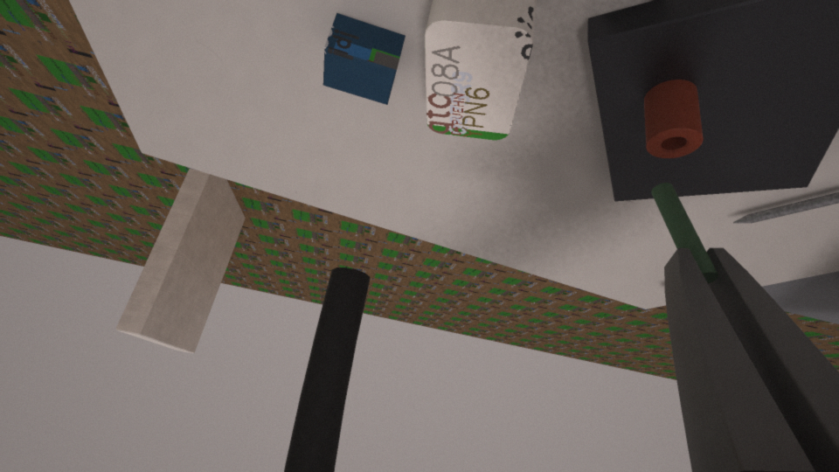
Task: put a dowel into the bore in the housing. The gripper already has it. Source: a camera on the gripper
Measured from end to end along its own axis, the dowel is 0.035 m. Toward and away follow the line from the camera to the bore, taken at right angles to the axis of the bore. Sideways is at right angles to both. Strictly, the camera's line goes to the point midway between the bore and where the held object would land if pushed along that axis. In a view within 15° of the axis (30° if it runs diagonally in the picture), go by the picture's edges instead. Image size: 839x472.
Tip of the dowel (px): (662, 189)
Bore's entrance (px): (673, 144)
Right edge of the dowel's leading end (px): (672, 186)
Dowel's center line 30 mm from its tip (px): (698, 265)
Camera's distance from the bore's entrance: 15.5 cm
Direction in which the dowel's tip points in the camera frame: [0.02, -0.78, 0.63]
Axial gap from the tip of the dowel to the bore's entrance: 9 mm
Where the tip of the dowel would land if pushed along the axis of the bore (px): (660, 166)
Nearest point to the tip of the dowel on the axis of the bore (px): (676, 169)
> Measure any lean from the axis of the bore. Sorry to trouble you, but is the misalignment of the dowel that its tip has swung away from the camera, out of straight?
Yes
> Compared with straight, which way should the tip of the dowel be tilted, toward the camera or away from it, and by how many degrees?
Toward the camera, 9°
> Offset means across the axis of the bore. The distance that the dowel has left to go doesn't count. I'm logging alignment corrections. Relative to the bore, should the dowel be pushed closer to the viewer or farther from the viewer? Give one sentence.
It should be pushed closer to the viewer.
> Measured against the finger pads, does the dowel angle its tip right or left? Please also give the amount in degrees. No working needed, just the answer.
0 deg
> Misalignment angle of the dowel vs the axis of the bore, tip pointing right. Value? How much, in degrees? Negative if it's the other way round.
-15
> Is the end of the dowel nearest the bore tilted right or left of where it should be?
left
